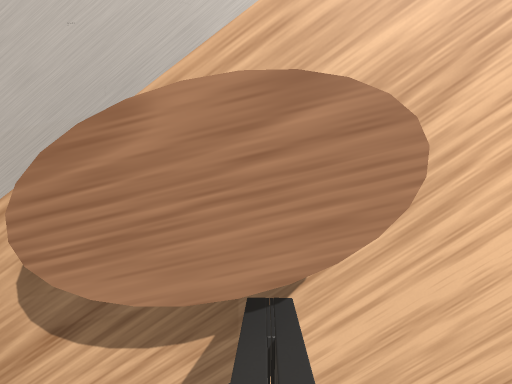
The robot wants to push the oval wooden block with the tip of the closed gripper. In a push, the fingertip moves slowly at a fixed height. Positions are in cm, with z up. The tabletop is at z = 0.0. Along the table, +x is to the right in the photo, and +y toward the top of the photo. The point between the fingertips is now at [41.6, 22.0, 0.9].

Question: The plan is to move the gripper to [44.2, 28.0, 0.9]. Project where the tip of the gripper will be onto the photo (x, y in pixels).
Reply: [363, 126]

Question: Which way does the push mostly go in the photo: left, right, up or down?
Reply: up

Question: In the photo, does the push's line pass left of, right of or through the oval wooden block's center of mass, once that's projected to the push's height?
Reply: Right of it

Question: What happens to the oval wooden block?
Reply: It slides, and turns counterclockwise by about 35° (seen from above).

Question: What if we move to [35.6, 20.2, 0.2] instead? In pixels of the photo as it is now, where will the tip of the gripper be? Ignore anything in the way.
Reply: [97, 353]

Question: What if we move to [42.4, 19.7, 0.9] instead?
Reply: [294, 382]
